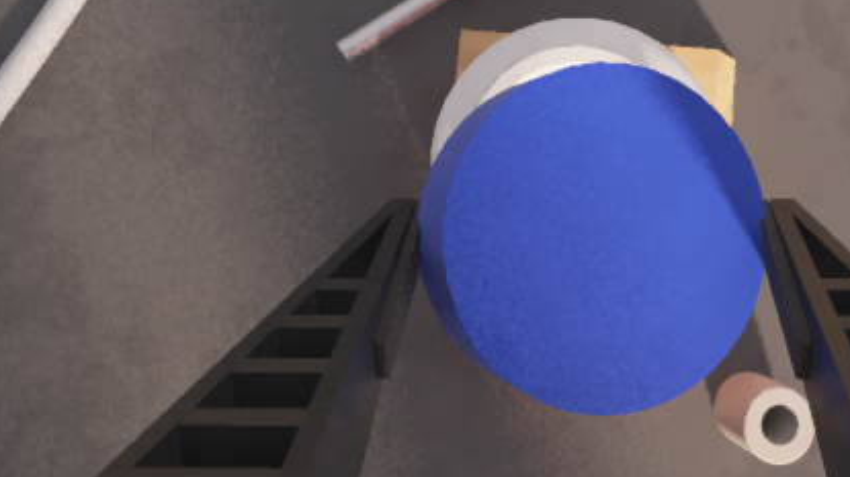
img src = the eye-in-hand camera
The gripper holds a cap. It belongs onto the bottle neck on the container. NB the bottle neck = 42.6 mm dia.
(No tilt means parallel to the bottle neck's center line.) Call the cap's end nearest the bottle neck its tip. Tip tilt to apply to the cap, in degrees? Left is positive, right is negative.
-20°
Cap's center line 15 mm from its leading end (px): x=605, y=233

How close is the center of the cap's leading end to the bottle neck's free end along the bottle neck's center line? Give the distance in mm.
Can't tell exactly when looking along the axis: probably 30 to 51 mm. A side view would settle it.
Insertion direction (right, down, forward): [0.01, 0.20, 0.98]

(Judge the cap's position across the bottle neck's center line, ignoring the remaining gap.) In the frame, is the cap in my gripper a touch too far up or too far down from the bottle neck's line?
down

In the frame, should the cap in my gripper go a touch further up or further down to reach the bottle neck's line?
up
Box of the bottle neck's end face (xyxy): [467, 46, 683, 263]
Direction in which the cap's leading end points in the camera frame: [-0.33, 0.16, 0.93]
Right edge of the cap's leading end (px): x=711, y=229
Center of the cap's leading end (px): x=571, y=230
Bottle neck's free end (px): x=575, y=153
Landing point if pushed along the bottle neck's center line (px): x=574, y=231
